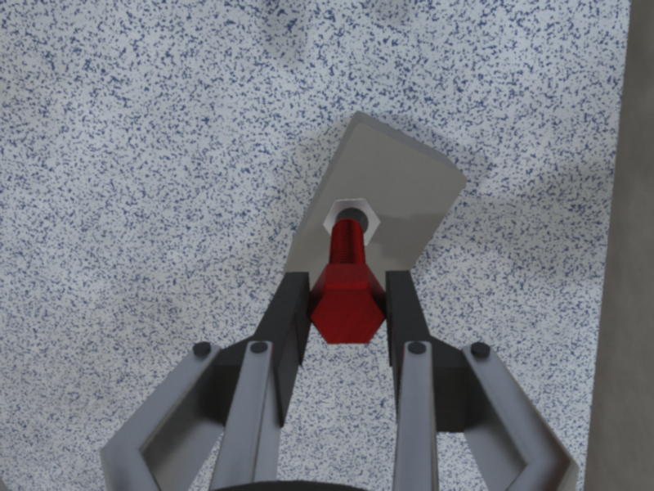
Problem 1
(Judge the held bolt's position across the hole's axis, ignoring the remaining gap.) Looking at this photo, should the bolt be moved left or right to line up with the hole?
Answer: It should be moved right.
